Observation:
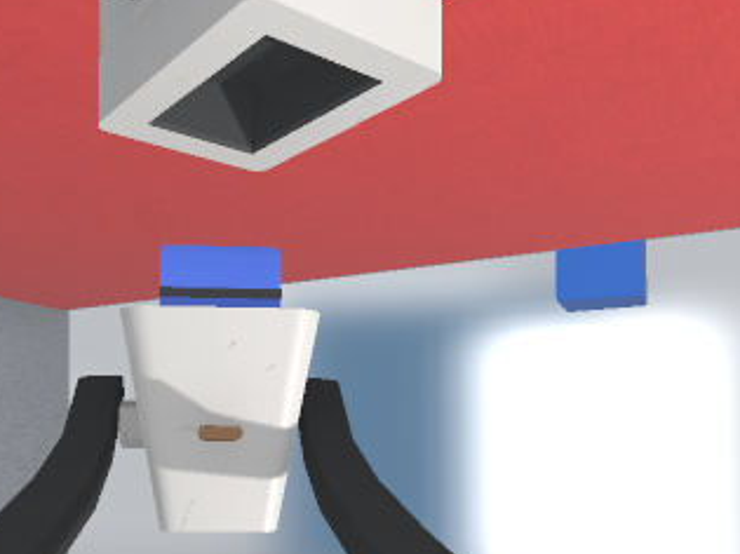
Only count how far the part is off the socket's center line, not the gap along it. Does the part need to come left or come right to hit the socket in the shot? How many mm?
Right, 5.8 mm

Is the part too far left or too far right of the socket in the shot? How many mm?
Left, 5.8 mm

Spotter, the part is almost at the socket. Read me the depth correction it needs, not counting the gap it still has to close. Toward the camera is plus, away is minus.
+15.9 mm
